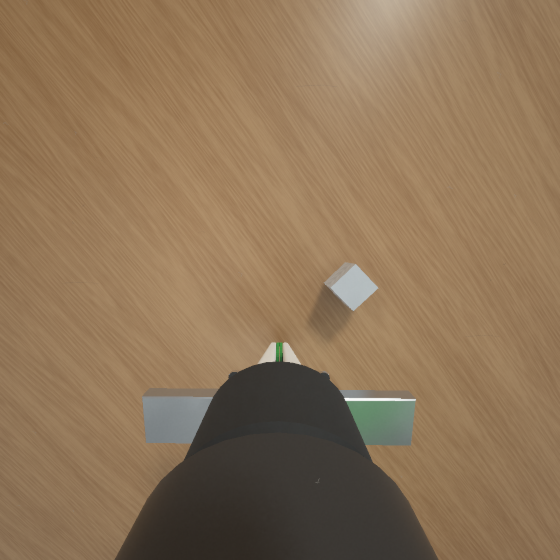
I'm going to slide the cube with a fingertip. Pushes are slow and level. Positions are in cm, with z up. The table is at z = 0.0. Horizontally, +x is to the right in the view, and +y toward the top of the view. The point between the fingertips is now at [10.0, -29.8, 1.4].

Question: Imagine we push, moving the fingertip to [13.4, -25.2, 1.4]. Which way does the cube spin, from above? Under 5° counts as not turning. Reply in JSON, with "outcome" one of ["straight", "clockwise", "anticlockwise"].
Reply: {"outcome": "clockwise"}
